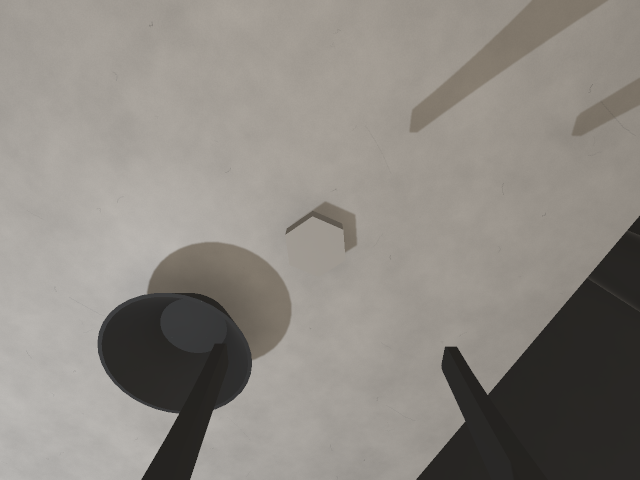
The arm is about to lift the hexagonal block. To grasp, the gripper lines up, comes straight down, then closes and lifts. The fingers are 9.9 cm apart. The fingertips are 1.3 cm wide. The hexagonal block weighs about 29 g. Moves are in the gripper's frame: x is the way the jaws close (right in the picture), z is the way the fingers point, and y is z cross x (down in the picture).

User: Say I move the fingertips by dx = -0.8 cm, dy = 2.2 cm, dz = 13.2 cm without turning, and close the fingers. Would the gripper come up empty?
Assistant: Yes

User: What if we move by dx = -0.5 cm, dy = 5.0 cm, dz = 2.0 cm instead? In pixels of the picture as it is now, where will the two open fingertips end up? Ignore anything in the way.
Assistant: (235, 398) and (409, 400)

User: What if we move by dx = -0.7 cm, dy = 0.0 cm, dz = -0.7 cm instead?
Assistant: (207, 364) and (433, 367)

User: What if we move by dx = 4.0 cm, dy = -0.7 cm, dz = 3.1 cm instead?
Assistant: (315, 303) and (498, 305)

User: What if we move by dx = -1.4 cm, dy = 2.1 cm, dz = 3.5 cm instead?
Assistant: (220, 341) and (391, 343)

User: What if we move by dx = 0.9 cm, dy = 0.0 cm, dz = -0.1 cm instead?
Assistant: (246, 353) and (463, 356)

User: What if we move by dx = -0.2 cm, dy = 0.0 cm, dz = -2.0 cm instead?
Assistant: (209, 387) and (454, 390)

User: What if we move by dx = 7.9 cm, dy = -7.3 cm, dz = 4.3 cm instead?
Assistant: (396, 178) and (593, 182)

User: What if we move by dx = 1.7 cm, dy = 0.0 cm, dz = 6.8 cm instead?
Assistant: (280, 280) and (432, 283)
